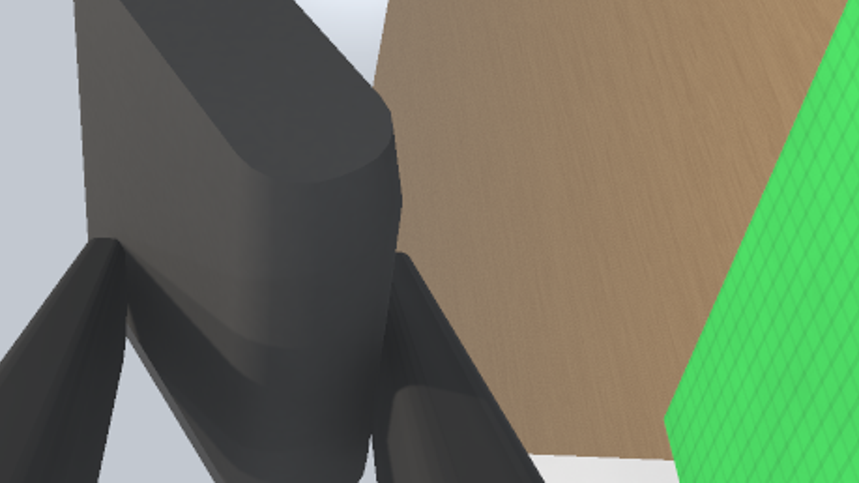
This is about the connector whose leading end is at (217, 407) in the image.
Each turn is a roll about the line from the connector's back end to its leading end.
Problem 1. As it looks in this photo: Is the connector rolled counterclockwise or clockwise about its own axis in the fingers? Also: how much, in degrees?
32° counterclockwise
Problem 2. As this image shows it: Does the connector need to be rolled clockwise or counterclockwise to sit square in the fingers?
Clockwise
